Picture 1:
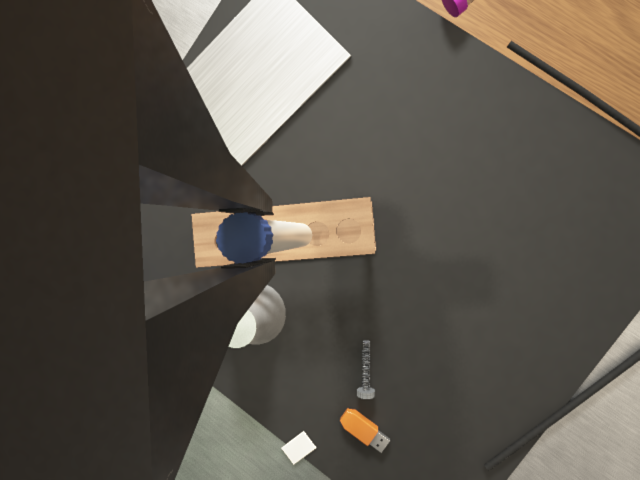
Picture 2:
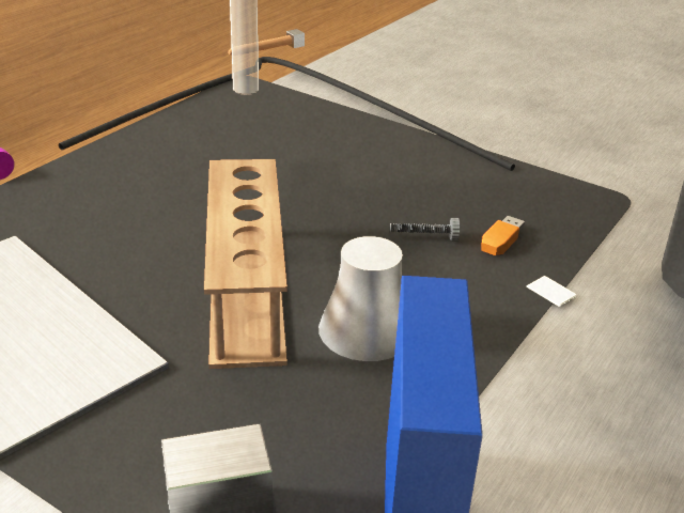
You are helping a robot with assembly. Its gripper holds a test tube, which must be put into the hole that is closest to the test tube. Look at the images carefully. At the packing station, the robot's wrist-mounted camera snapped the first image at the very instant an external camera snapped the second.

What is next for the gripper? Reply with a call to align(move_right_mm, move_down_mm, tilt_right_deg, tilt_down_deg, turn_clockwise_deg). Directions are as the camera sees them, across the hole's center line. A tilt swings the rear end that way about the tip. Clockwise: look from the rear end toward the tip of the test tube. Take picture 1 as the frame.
align(0.1, -0.4, 0, 0, 0)
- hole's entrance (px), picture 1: (317, 233)
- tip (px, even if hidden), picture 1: (300, 235)
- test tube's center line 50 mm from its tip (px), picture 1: (280, 236)
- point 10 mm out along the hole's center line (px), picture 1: (314, 233)
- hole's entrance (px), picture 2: (248, 192)
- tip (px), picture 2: (246, 90)
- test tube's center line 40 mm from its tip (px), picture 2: (243, 15)
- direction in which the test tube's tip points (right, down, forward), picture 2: [-0.04, 0.83, 0.55]
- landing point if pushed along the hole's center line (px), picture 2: (248, 192)
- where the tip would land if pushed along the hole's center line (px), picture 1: (316, 234)
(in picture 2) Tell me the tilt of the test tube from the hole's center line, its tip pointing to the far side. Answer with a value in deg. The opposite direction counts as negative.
0
